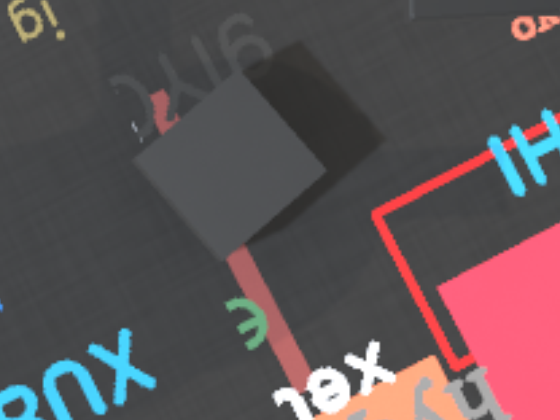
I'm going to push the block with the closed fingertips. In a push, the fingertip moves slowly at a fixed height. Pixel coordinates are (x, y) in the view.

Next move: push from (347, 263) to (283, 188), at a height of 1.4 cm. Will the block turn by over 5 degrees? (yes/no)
yes
